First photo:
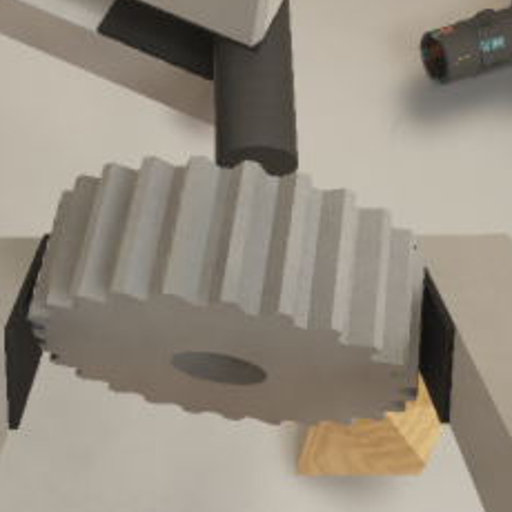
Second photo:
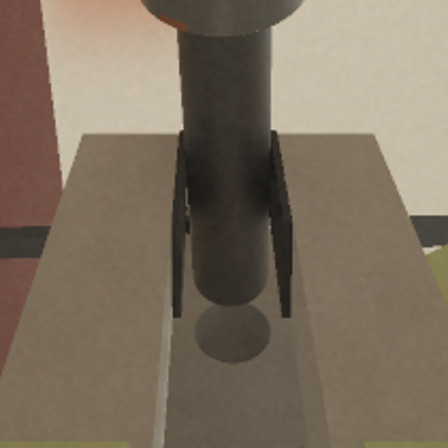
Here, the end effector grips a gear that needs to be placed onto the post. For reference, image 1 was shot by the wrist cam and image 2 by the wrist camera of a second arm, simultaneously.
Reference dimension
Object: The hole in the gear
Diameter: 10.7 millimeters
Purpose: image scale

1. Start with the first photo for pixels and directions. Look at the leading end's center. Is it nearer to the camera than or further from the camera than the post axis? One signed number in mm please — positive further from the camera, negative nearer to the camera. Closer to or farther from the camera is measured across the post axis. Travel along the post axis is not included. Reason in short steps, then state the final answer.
The first photo: leading end at [239, 245], post at [256, 166]
The second photo: leading end at [232, 330], post at [230, 272]
Let g be the gap along the axis, d the offset away from the first photo's camera, and s the offset to the right in the first photo
s ≈ -2.3 mm
In the first photo it looks 9.1 mm out along the axis: 0.89 g + 0.46 d = 9.1
In the second photo it looks 0.0 mm across the axis (right is positive): -0.99 d + 0.11 s = 0.0
Solving: g = 10.4 mm, d = -0.3 mm
Answer: -0.3

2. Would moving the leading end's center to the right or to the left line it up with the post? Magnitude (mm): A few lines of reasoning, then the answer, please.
Leading end at [239, 245], post at [256, 166]
Gap along the axis ≈ 10.4 mm
Pushed straight on, it lands at [237, 165]
Its miss has a component of 18.8 px to the left
Scale that way ≈ 8.17 px/mm
Offset = 18.8 / 8.17 = 2.3 mm
Answer: Right, 2.3 mm

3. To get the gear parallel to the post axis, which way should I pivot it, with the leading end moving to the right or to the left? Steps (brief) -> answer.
Leading end at [239, 245]
10 mm back along its center line: [224, 329]
If it were straight, that would be at [240, 331]
The difference has a component of 15.5 px to the left
At about 9.06 px/mm, that's 15.5 / 9.06 = 1.7 mm
Its tail end leans asin(1.7 / 10) = 10° that way, so its leading end points to the right
Answer: Left
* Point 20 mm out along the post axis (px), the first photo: [261, 327]
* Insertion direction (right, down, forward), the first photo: [-0.02, -0.83, 0.56]
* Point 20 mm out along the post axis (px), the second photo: [232, 352]
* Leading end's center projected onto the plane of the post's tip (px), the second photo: [231, 287]

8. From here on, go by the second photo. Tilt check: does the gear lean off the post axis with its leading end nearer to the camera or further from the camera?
Further

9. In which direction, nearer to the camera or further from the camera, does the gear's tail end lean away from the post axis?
Nearer

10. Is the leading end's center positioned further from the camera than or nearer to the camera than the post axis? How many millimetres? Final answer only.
Nearer, 2.3 mm

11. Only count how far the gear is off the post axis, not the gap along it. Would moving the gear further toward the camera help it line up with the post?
No
